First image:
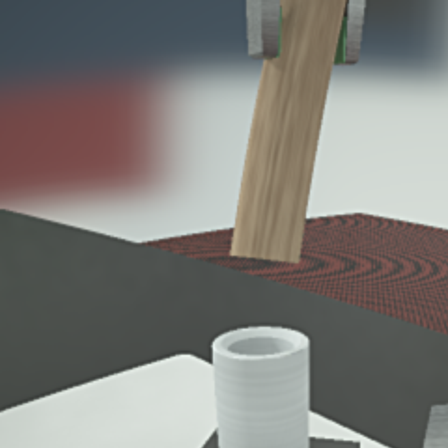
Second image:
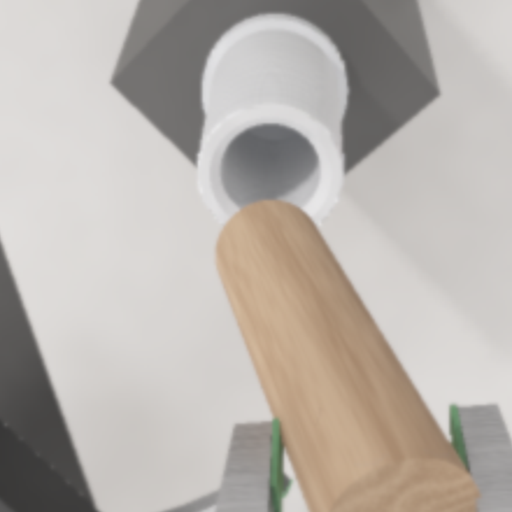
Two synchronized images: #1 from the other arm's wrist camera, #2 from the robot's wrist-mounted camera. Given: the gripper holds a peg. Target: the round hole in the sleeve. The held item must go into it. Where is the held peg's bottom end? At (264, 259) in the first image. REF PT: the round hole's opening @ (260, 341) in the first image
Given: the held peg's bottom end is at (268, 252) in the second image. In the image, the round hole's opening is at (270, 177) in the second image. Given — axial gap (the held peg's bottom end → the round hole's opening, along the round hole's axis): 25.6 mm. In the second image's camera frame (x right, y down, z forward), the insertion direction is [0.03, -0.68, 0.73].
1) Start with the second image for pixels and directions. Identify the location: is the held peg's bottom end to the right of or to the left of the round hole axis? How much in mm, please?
Right, 0.3 mm
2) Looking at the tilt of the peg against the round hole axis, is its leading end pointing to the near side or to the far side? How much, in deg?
Far side, 7°
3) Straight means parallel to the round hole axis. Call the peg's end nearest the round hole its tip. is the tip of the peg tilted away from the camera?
yes
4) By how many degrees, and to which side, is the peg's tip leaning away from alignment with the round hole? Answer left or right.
12 degrees, left
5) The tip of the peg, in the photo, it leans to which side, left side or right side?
left
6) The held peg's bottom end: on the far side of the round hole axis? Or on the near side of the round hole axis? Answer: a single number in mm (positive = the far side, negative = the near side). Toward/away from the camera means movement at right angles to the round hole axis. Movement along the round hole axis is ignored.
2.3
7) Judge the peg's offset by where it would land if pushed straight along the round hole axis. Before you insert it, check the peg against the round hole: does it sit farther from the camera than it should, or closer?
Farther
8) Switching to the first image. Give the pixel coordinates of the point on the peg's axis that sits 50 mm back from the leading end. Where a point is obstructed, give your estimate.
(292, 90)
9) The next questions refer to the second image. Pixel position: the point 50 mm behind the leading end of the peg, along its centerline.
(335, 388)
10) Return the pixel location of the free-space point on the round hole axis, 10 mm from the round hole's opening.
(269, 200)
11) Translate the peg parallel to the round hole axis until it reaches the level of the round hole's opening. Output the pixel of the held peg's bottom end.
(271, 187)
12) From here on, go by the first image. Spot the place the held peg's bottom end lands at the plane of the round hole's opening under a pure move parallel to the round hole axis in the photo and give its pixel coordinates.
(265, 343)
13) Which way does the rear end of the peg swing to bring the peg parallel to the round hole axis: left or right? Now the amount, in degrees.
Left, 8°
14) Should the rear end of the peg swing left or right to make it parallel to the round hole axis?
Left
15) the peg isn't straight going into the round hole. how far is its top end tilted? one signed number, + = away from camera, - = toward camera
+12°
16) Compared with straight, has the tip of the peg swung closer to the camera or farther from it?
closer
